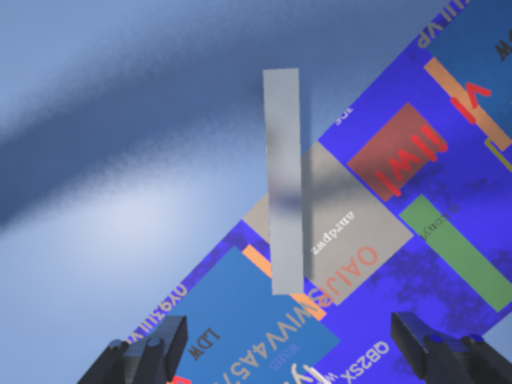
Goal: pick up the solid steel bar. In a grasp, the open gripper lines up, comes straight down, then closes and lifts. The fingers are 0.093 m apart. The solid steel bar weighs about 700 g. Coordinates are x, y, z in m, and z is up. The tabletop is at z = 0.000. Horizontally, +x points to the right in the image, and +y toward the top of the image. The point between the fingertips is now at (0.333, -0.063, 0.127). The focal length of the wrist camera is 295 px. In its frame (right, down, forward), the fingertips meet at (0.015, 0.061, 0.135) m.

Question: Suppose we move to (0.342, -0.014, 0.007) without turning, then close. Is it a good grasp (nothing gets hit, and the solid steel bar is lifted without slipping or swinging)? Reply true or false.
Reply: true

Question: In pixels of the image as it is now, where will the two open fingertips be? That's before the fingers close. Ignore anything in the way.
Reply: (232, 185) and (344, 182)

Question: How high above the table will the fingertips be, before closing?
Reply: 0.007 m
